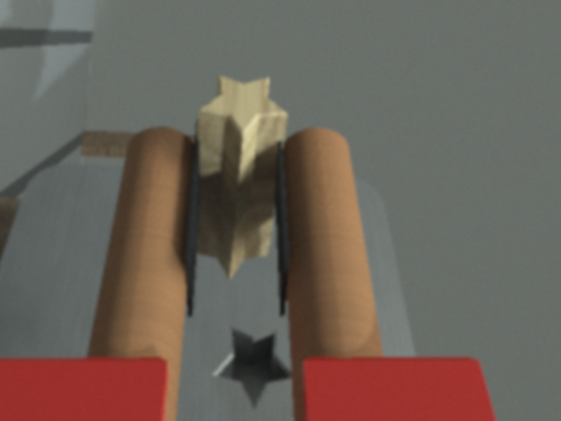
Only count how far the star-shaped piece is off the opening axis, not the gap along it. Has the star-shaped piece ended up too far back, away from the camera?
Yes
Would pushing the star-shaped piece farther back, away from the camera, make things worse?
Yes
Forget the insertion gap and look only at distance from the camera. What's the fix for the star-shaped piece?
Move it toward the camera.
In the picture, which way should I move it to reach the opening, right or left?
right
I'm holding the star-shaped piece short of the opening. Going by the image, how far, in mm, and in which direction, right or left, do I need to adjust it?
7.9 mm, right
